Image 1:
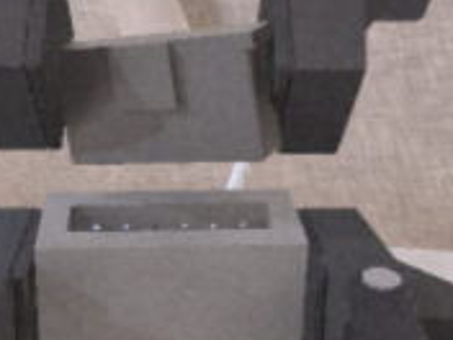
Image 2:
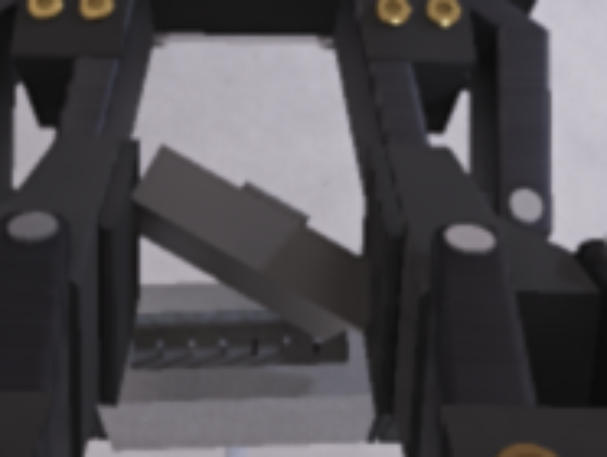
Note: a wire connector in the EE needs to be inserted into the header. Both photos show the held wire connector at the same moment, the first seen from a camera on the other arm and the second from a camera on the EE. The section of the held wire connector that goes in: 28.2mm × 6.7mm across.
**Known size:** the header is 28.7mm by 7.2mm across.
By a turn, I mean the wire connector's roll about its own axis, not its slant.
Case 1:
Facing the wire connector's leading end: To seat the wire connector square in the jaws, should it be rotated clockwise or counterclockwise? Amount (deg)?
Clockwise, 25°

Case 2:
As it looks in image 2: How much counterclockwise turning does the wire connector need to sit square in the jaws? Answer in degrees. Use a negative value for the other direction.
25

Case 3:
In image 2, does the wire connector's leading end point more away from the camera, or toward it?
Away

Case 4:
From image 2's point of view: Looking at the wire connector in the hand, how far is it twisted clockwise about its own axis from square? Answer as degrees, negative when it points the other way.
25

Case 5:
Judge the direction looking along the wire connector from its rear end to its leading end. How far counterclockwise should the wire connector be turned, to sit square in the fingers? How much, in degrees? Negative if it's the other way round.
25
